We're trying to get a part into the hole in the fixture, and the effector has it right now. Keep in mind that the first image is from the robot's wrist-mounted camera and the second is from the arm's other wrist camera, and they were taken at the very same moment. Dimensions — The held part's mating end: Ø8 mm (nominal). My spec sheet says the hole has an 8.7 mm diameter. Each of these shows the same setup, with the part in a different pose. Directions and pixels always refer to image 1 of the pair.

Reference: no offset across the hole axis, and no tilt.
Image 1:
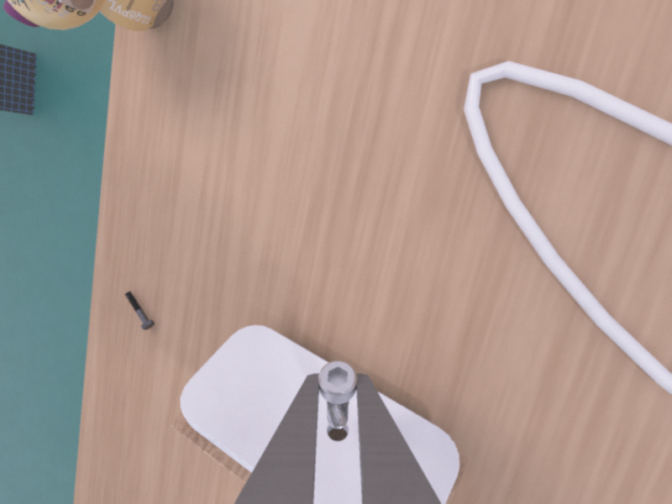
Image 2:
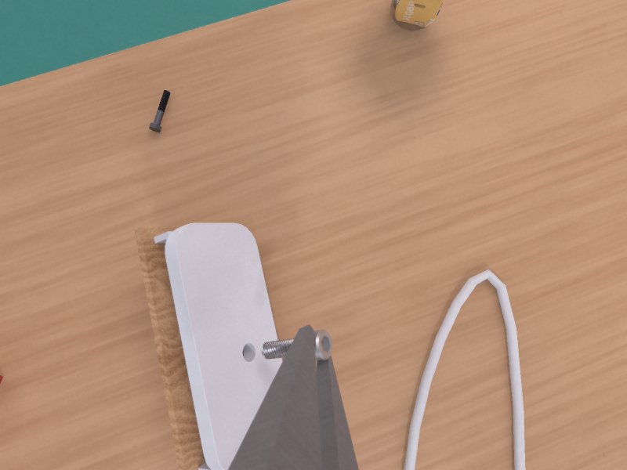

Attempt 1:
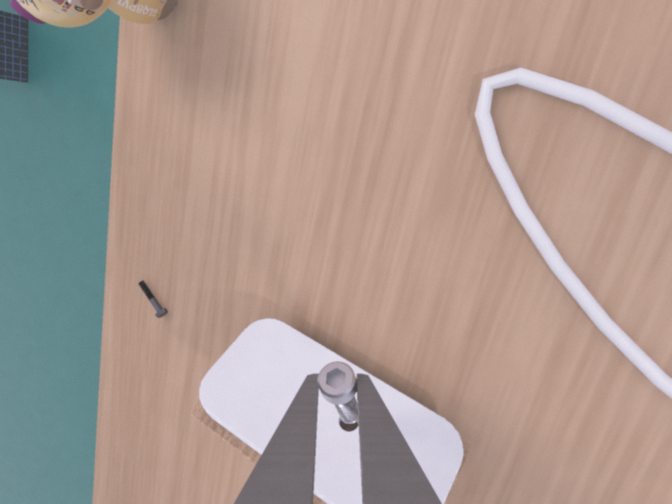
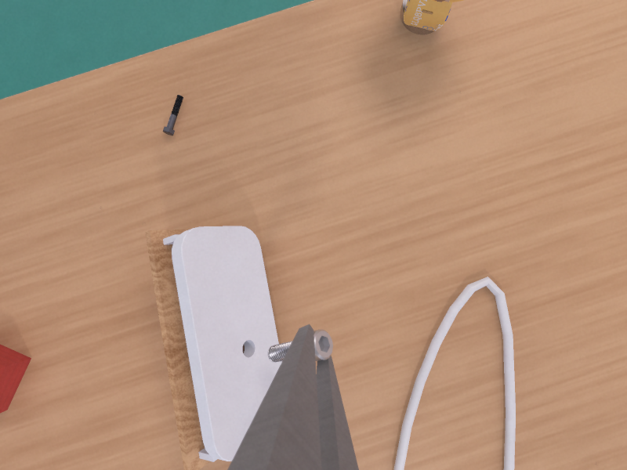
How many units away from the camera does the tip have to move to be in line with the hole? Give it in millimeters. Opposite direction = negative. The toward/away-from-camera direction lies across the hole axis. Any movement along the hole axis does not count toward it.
3.7

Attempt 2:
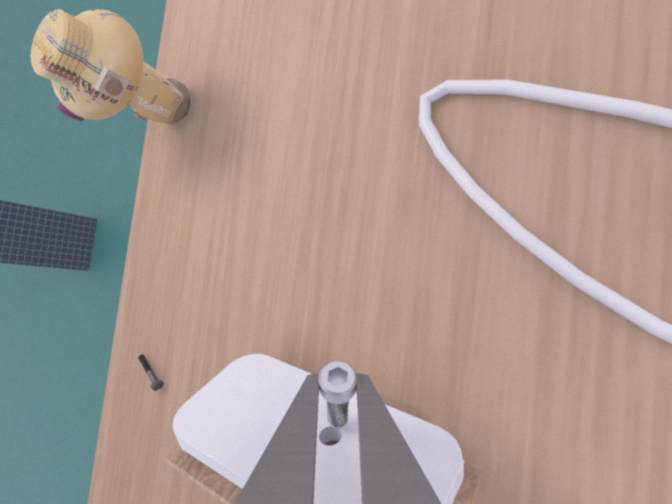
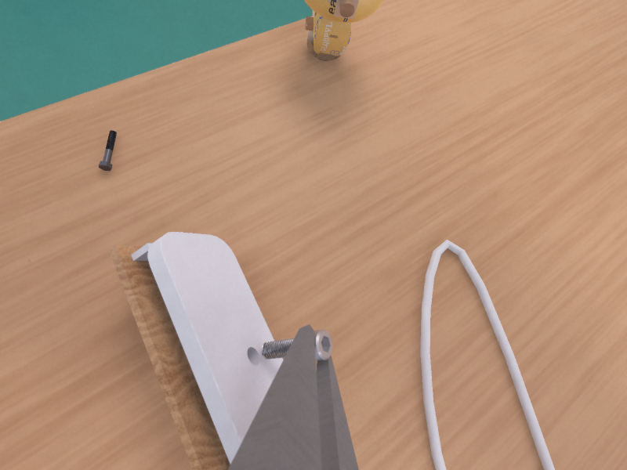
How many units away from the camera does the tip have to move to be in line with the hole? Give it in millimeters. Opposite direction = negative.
-3.4

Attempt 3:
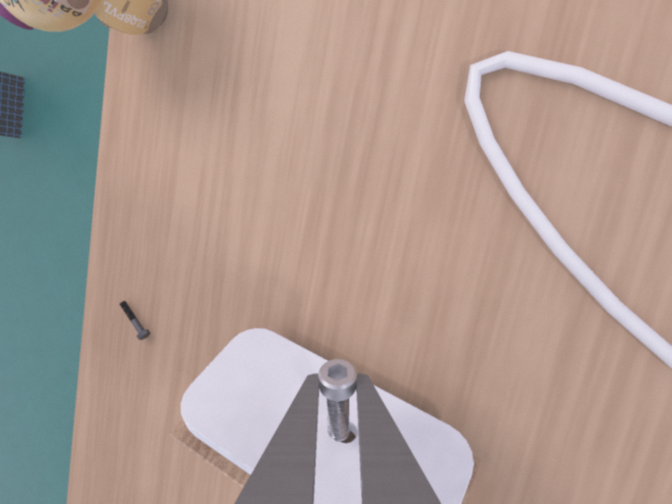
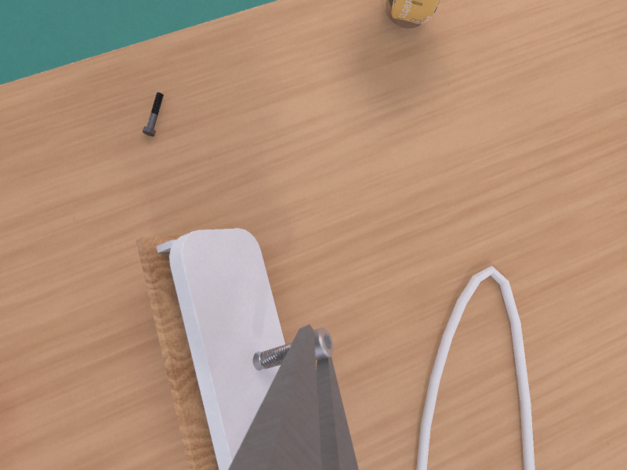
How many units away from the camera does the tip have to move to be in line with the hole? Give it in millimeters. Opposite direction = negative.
2.9

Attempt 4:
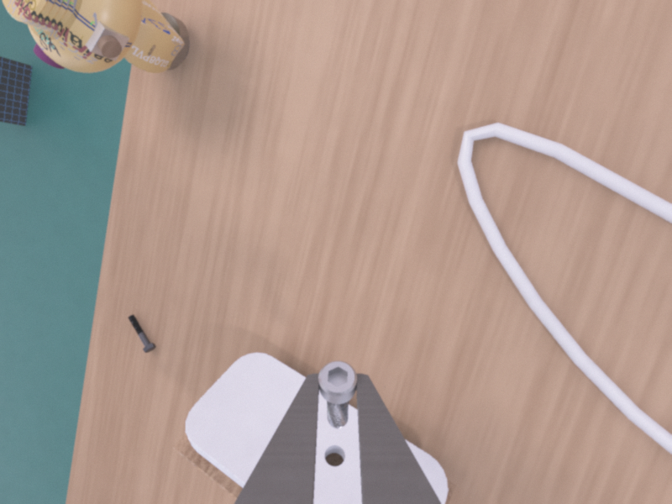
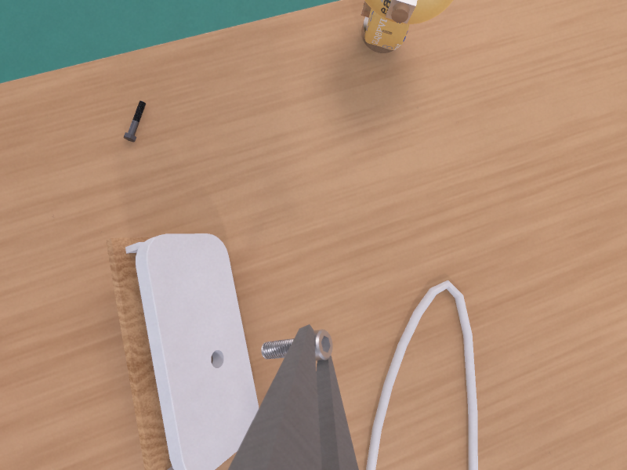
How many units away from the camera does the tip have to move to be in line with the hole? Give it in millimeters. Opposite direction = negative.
-2.2

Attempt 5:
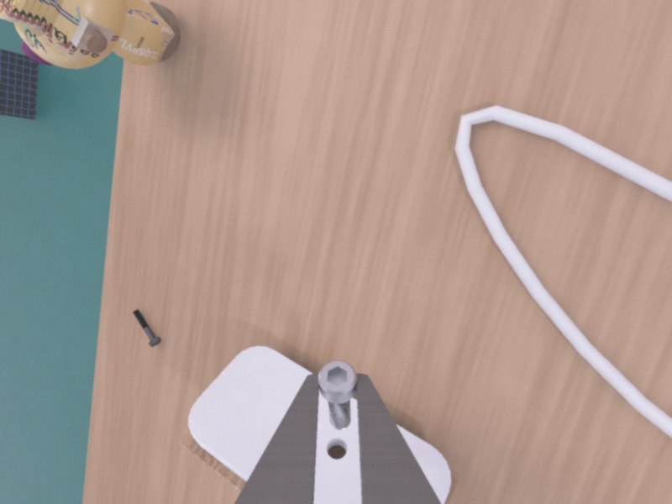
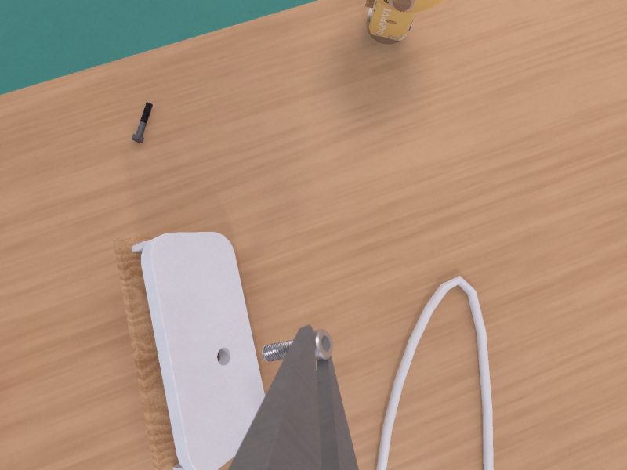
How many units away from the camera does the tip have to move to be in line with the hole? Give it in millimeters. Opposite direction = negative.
-0.7
